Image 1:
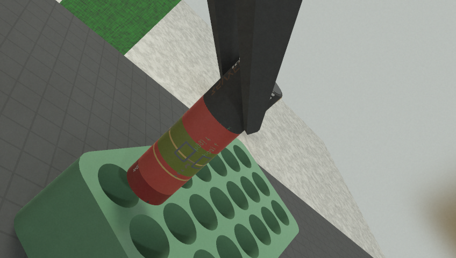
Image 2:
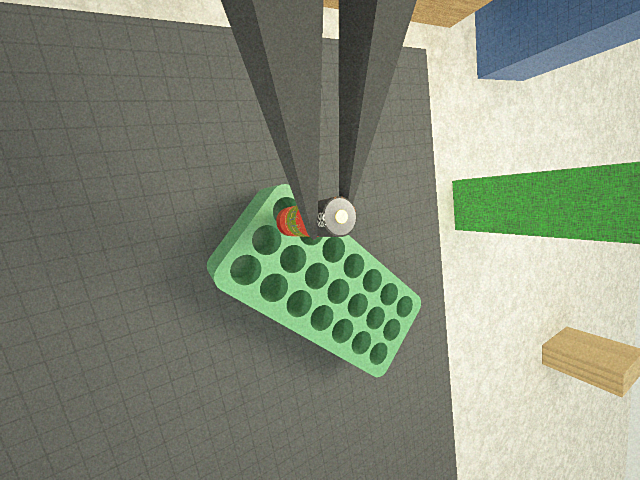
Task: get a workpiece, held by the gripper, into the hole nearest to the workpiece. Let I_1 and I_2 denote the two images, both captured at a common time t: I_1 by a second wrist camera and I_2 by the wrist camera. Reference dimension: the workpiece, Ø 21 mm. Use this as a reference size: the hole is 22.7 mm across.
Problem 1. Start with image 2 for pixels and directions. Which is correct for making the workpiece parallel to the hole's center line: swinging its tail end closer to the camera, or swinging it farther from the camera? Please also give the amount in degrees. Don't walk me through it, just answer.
0°
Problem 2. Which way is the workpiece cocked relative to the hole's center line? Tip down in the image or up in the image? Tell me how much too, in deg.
5° down
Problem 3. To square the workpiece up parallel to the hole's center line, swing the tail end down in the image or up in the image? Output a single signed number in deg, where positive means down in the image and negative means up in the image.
+5
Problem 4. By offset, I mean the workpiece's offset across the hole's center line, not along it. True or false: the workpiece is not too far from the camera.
True
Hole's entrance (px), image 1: (119, 185)
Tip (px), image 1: (146, 185)
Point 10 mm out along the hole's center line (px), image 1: (134, 172)
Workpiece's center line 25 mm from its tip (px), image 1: (184, 149)
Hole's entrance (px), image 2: (286, 211)
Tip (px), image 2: (289, 221)
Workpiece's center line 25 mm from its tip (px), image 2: (303, 220)
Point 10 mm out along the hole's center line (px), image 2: (291, 211)
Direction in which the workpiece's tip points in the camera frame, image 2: [-0.47, -0.02, 0.88]
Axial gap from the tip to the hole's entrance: 10 mm
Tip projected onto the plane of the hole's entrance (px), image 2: (285, 221)
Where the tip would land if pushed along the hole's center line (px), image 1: (131, 197)
